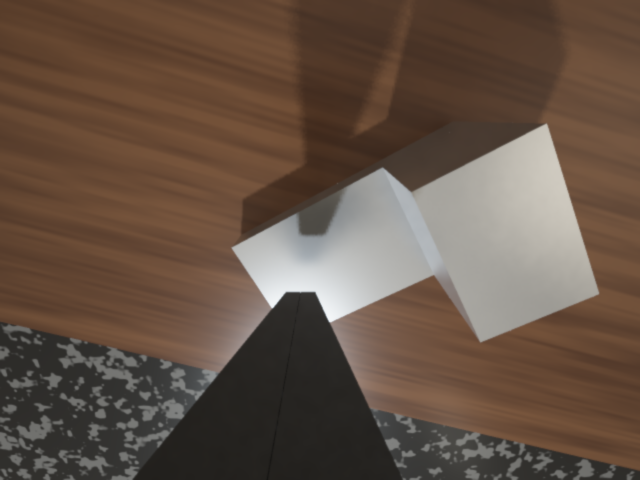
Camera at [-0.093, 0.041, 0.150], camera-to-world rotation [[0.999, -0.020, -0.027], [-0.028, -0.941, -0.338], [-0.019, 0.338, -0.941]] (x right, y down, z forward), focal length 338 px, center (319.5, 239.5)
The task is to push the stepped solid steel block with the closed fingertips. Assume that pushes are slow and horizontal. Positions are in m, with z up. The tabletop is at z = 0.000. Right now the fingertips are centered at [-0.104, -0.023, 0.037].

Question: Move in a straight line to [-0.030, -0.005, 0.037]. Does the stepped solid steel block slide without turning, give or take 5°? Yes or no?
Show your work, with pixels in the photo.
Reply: The push goes from [301, 299] to [509, 250].
In the photo, it goes mostly right.
The center of mass is at [412, 230]. Projected to the push's height, it's at [421, 242].
The push's line passes below the center of mass.
Pushing right, below the center of mass, turns it counterclockwise.
Answer: No

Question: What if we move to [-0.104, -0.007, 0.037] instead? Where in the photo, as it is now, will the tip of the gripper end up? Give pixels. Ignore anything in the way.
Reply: [299, 260]

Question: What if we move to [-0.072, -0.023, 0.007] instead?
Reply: [376, 265]
